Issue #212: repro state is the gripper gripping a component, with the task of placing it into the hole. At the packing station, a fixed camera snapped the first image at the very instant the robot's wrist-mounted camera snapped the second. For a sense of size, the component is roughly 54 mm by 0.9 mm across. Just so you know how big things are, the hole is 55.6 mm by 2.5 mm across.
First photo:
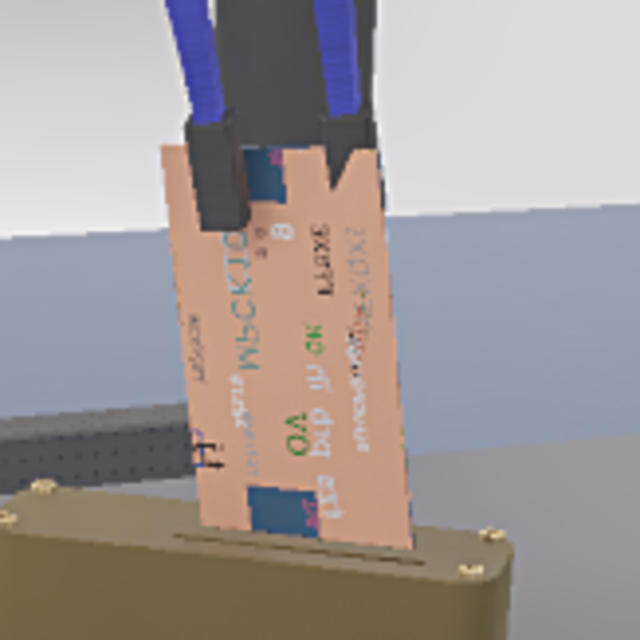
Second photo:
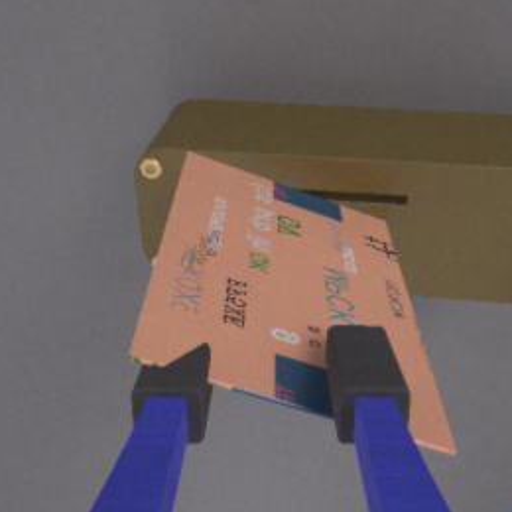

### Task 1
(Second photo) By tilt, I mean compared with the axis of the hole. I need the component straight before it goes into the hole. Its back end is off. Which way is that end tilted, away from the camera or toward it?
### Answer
Toward the camera.

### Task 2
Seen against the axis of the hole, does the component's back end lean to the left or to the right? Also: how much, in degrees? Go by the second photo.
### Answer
Right, 7°

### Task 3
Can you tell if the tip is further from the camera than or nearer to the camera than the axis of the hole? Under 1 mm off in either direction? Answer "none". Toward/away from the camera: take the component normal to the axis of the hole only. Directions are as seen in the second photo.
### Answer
Nearer

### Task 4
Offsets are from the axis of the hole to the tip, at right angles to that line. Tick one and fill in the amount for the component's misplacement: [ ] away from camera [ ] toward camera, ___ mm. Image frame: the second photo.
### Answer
Toward camera, 3.2 mm

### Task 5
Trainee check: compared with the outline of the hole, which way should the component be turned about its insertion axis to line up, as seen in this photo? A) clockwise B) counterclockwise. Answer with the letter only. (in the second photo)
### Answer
B

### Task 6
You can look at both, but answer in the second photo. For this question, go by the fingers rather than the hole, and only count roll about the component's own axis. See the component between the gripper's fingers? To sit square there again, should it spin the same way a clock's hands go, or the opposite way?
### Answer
It should spin the opposite way to a clock's hands, by 21°.
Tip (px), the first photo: (305, 537)
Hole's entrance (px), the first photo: (297, 549)
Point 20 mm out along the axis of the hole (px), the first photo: (301, 460)
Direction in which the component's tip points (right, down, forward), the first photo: [0.11, 0.95, 0.30]
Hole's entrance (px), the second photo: (299, 194)
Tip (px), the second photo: (288, 188)
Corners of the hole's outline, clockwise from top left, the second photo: (195, 183), (407, 197), (406, 205), (196, 192)
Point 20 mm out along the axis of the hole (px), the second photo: (291, 233)
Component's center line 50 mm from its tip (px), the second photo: (293, 288)
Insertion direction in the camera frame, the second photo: [0.13, -0.58, 0.80]
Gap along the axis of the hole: 4.1 mm
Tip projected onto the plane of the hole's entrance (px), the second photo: (290, 181)
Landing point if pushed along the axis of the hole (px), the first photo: (304, 555)

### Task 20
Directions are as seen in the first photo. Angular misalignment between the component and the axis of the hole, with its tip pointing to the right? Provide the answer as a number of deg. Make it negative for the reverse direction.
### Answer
9

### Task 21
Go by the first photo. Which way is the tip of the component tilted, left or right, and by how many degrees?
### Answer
Right, 9 degrees
